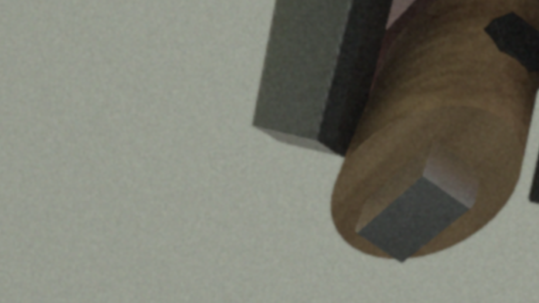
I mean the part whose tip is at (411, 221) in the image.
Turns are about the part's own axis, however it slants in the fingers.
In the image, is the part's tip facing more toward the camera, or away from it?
Toward
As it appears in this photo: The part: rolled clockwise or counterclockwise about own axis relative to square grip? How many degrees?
Clockwise, 29.3°
